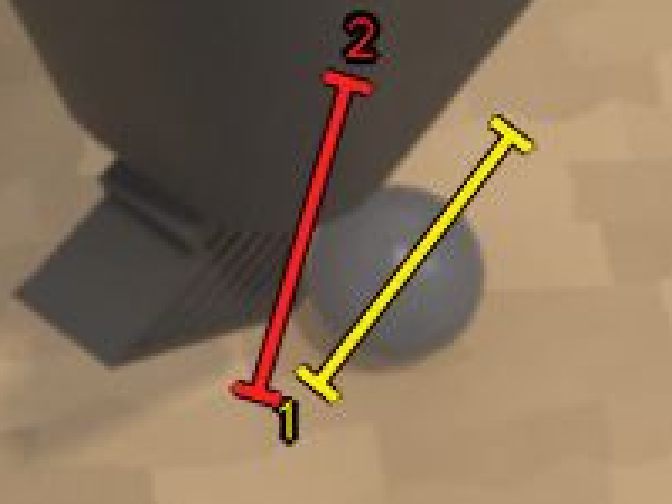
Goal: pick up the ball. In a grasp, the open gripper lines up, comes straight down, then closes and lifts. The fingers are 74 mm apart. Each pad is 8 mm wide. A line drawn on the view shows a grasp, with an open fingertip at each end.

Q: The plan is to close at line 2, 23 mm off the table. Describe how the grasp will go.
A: A finger catches its edge, and pushes it aside.
